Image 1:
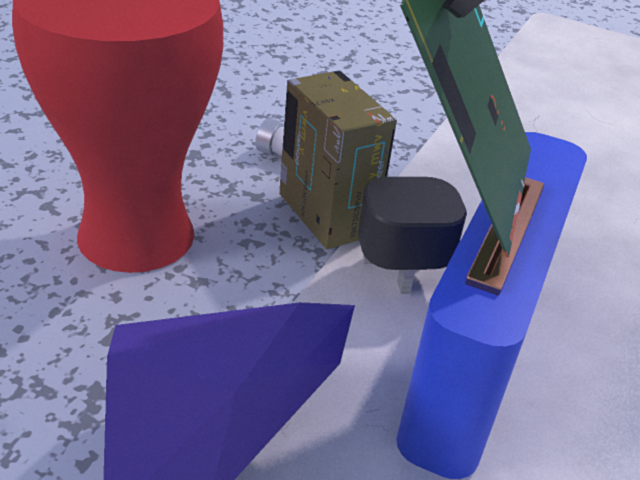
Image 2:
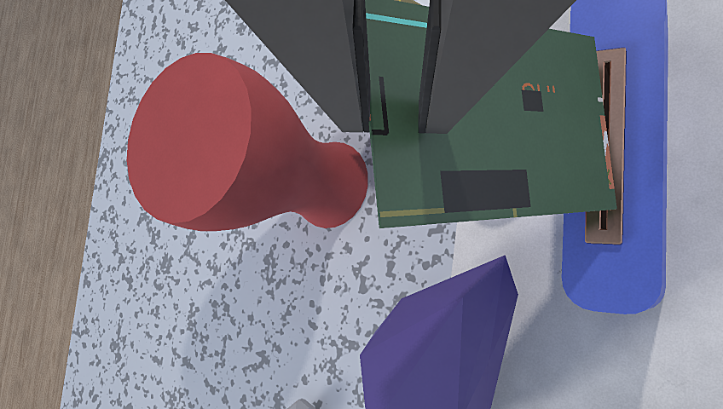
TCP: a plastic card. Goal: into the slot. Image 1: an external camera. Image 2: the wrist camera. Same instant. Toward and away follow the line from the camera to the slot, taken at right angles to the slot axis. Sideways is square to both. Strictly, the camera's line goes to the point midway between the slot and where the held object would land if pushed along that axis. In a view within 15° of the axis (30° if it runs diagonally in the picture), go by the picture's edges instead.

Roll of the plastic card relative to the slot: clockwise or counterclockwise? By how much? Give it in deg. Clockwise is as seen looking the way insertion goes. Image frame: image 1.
counterclockwise, 5°

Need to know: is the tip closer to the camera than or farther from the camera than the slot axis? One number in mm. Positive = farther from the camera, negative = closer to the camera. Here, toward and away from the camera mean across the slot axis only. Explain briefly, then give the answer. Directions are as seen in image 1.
Image 1: tip at (519, 200), slot at (509, 225)
Image 2: tip at (604, 122), slot at (605, 143)
Let g be the gap along the axis, d the offset away from image 1's camera, and s the offset to the right in image 1
s ≈ 0.8 mm
In image 1 it looks 8.9 mm out along the axis: 0.82 g + 0.57 d = 8.9
In image 2 it looks 6.1 mm out along the axis: 0.27 g + 0.91 d - 0.32 s = 6.1
Solving: g = 7.6 mm, d = 4.7 mm
=> 4.7

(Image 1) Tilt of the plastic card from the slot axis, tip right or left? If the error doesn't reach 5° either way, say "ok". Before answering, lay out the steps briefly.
Tip at (519, 200)
50 mm back along its center line: (469, 69)
If it were straight, that would be at (563, 57)
The difference has a component of 86.5 px left
At about 3.55 px/mm, that's 86.5 / 3.55 = 24.4 mm
Its tail end leans asin(24.4 / 50) = 29° that way, so its tip points right
=> right
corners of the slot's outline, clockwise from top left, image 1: (524, 184), (529, 186), (490, 273), (485, 271)
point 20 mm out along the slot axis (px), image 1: (524, 174)
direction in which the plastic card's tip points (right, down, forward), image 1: [0.43, 0.72, 0.54]
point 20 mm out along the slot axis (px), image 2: (597, 126)
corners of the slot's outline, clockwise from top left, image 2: (604, 64), (609, 63), (606, 226), (600, 226)
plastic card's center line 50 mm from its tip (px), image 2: (485, 115)
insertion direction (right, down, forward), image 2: [0.50, 0.15, 0.85]
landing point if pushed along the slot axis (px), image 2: (607, 128)
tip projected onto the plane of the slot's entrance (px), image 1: (514, 218)

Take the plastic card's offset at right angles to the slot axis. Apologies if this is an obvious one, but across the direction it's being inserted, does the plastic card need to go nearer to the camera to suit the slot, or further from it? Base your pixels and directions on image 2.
nearer

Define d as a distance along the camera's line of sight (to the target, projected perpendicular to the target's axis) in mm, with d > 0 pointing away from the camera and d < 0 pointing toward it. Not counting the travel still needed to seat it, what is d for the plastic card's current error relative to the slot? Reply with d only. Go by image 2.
4.3

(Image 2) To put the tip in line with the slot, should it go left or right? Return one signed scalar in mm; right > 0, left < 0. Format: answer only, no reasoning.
-2.3

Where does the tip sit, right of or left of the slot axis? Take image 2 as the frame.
right

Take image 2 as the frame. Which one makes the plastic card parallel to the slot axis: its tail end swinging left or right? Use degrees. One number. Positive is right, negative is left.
31

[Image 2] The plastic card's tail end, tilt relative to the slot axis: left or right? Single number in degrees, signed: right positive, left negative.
-31
